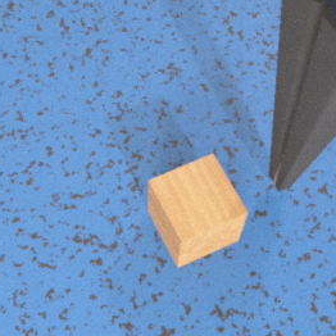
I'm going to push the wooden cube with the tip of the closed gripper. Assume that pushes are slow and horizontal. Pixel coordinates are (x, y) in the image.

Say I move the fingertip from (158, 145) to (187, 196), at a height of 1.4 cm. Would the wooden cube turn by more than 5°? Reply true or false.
false
